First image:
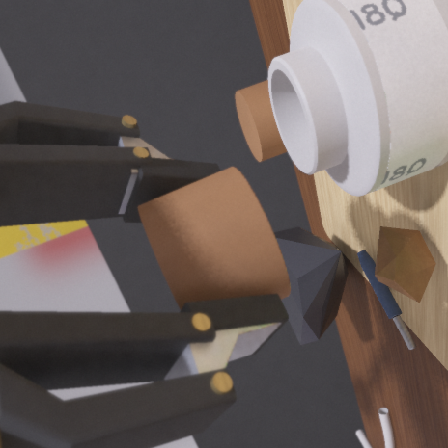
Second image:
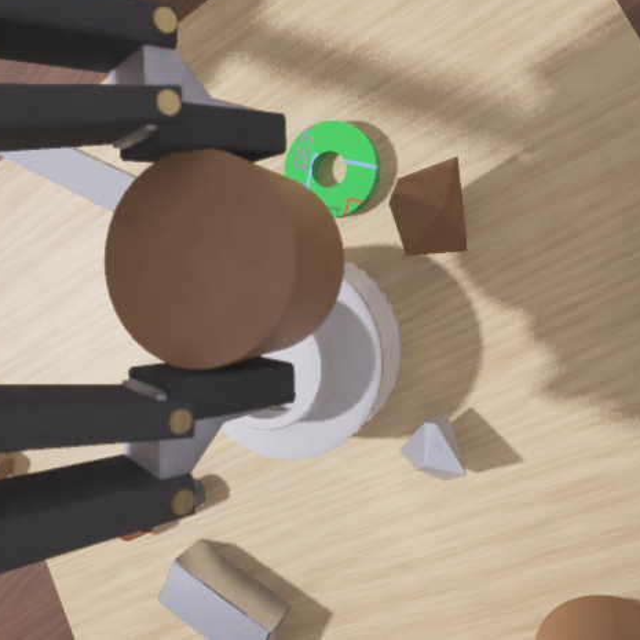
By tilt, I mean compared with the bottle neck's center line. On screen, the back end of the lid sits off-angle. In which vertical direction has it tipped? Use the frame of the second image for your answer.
Up
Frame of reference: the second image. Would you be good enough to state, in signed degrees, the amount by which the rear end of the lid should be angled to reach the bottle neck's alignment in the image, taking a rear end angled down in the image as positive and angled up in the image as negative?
+3°
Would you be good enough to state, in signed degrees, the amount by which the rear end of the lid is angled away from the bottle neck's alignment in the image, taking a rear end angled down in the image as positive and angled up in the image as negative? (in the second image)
-3°
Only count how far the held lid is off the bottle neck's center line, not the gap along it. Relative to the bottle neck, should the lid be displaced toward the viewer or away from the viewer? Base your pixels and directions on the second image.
Away from the viewer
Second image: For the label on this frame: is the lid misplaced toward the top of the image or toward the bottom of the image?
Top
